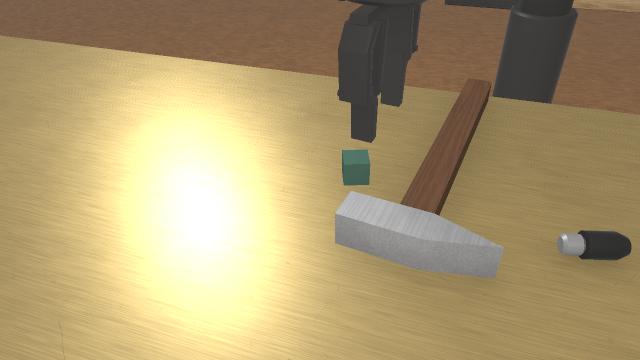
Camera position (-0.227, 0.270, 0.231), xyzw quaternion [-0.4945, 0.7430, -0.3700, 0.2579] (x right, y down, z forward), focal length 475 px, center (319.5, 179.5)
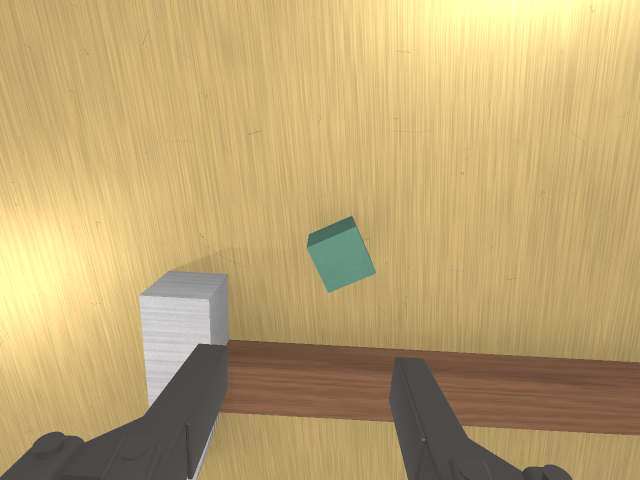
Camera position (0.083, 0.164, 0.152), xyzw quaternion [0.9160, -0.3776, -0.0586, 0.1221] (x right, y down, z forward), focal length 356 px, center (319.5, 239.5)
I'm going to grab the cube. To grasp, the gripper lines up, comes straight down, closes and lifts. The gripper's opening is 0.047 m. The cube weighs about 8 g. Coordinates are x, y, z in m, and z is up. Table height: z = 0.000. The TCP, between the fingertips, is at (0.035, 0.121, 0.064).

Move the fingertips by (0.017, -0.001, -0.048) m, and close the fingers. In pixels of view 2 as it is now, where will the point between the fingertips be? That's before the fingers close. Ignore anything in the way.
(345, 275)

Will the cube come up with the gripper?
Yes.

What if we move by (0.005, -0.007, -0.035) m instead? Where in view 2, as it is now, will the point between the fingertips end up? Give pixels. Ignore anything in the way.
(335, 318)

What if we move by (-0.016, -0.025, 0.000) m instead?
(328, 455)

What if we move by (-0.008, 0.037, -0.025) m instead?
(219, 273)

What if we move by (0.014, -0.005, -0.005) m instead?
(355, 343)
